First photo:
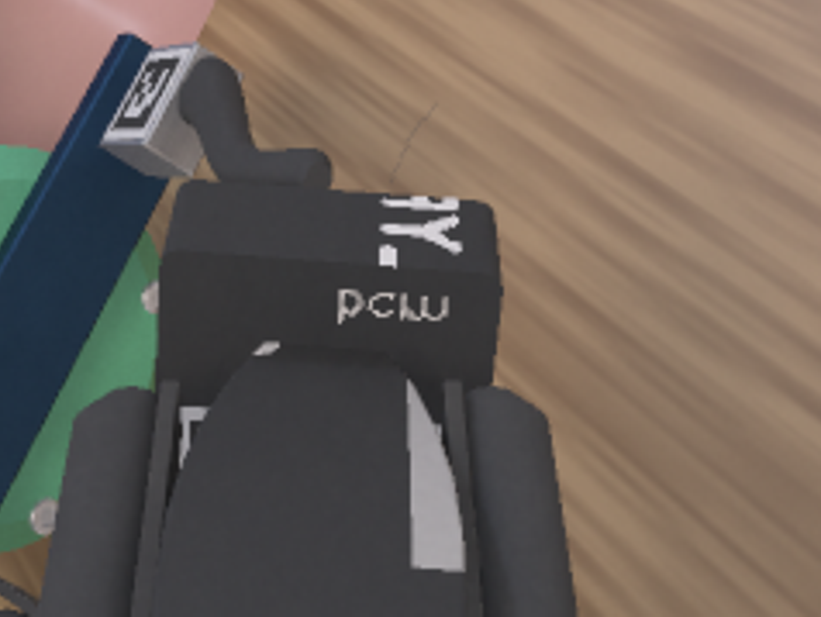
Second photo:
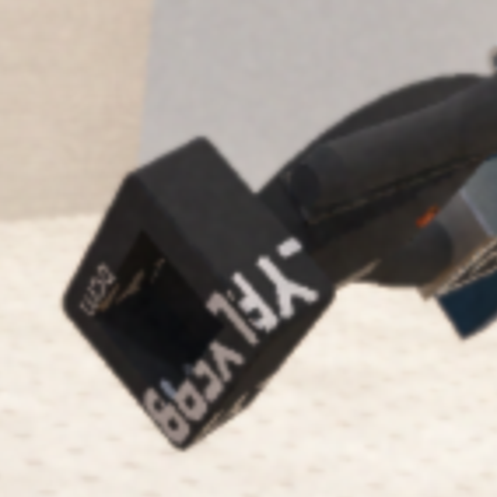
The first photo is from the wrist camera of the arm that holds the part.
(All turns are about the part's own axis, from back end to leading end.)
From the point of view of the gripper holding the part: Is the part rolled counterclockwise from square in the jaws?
No
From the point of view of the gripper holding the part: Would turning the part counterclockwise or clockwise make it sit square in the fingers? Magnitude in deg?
Counterclockwise, 4 deg
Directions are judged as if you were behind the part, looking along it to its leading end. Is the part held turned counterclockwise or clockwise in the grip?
Clockwise
